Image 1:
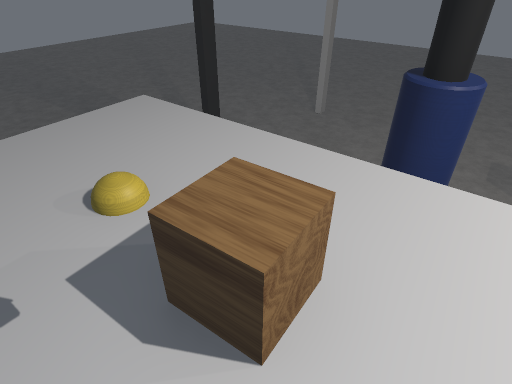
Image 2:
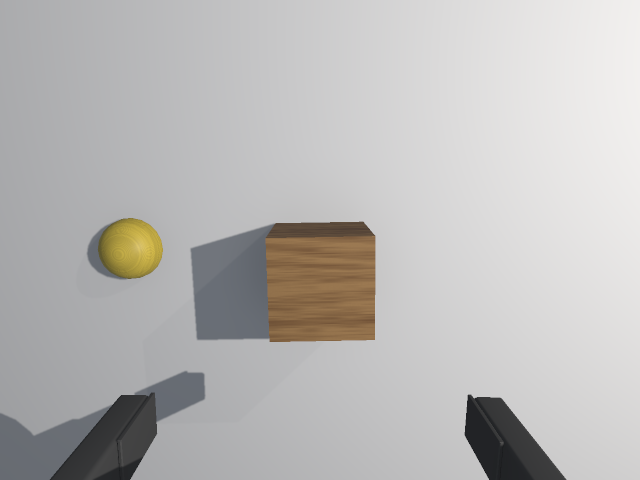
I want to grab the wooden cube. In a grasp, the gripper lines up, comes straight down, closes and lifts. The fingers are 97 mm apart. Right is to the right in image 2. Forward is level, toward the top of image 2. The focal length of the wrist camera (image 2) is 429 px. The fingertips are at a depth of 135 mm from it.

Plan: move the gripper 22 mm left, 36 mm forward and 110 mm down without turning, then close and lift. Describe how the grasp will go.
A finger hits the wooden cube on the way in.
